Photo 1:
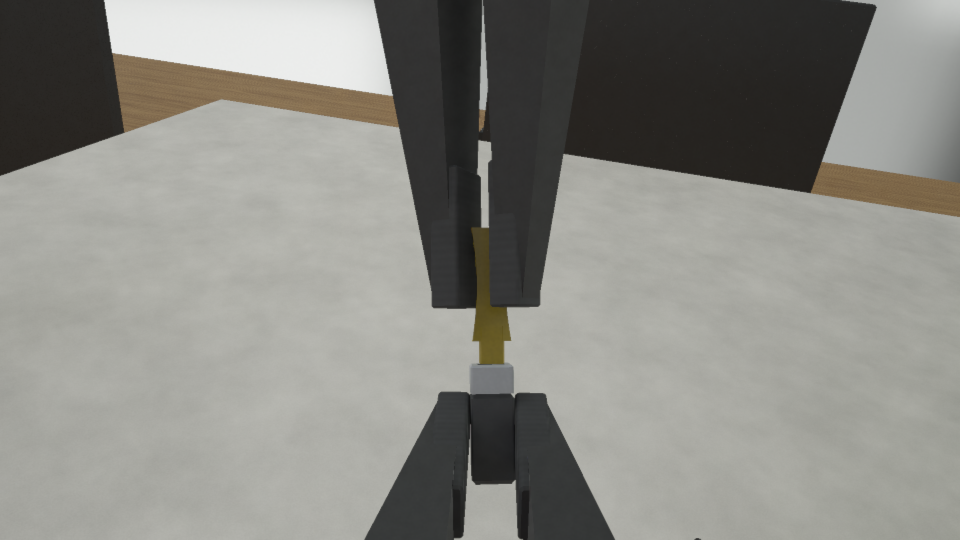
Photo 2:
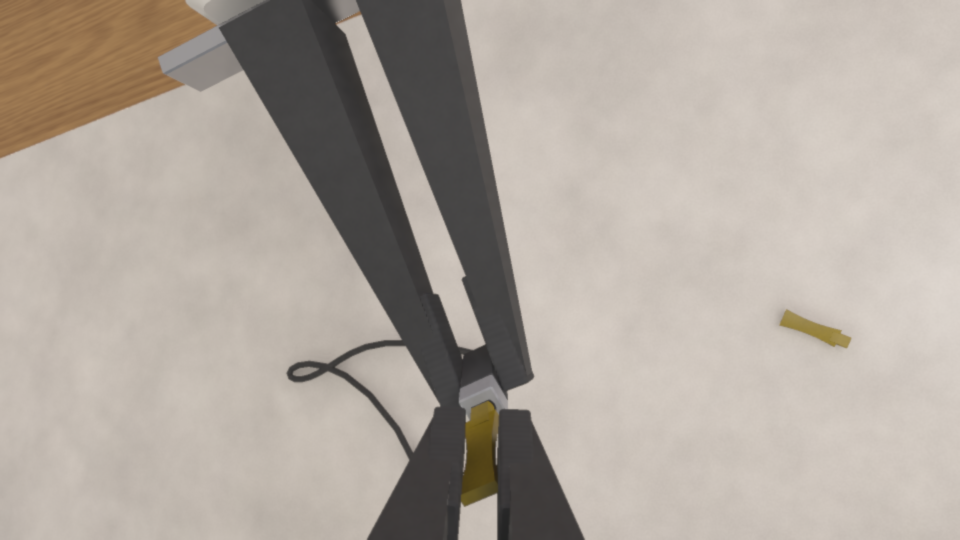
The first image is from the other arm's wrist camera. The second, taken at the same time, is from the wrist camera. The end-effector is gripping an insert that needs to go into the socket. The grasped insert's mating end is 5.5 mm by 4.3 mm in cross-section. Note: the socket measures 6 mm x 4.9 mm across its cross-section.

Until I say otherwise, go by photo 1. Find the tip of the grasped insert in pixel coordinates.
(491, 363)

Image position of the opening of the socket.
(491, 364)

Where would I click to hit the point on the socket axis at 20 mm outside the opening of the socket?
(489, 270)

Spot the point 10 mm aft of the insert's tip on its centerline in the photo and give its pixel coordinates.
(491, 316)

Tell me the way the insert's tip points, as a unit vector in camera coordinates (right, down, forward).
[0.01, 1.00, -0.09]

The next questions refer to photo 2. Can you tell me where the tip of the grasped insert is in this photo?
(482, 409)

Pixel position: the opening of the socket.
(483, 409)

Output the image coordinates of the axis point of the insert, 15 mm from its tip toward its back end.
(481, 449)

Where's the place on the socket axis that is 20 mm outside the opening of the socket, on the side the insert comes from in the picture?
(482, 463)

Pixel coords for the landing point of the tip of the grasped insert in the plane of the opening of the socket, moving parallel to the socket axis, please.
(482, 409)

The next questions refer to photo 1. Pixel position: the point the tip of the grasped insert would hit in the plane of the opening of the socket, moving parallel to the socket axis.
(491, 364)
